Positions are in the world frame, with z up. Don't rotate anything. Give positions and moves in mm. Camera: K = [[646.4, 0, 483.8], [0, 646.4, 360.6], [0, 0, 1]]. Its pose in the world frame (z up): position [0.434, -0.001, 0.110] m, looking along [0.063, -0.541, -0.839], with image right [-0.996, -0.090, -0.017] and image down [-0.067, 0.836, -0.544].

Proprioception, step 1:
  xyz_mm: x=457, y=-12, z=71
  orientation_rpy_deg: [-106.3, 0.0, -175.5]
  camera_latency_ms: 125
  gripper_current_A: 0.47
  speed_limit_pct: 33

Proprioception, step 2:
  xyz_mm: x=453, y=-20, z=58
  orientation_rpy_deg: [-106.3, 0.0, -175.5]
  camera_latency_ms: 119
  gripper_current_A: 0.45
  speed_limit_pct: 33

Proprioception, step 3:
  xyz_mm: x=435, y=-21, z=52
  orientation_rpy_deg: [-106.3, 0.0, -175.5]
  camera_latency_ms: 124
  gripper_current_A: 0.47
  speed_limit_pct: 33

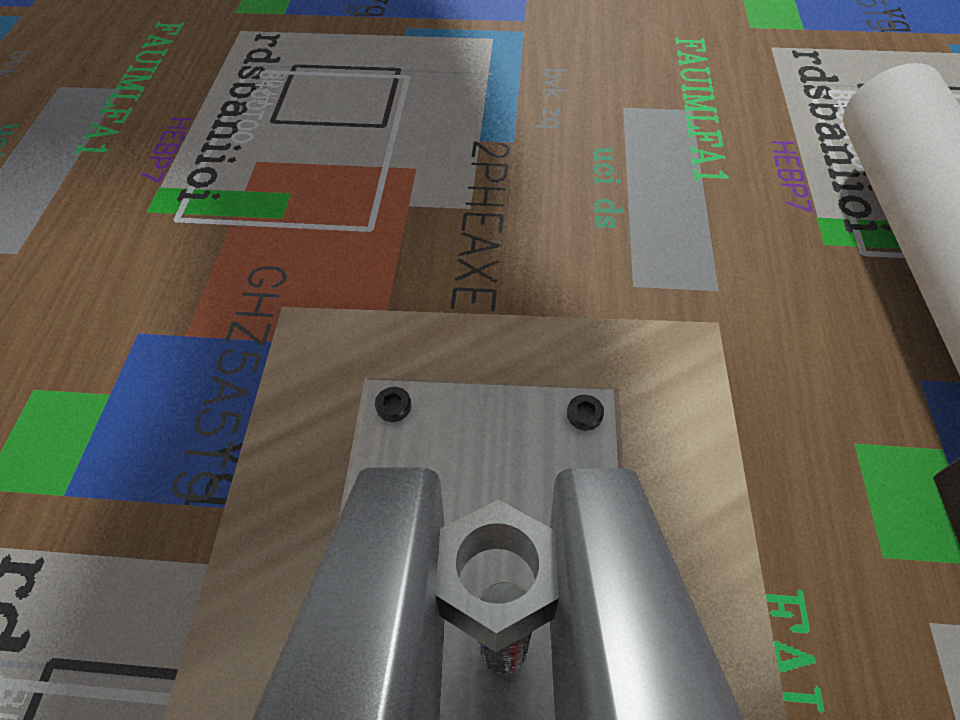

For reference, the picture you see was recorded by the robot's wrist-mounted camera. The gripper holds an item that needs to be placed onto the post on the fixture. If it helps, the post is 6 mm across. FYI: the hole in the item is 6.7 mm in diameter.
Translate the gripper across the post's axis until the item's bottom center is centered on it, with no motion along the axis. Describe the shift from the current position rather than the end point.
x=-1, y=0, z=0
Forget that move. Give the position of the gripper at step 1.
x=457, y=-12, z=71
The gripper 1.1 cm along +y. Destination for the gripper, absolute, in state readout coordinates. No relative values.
x=435, y=-10, z=52
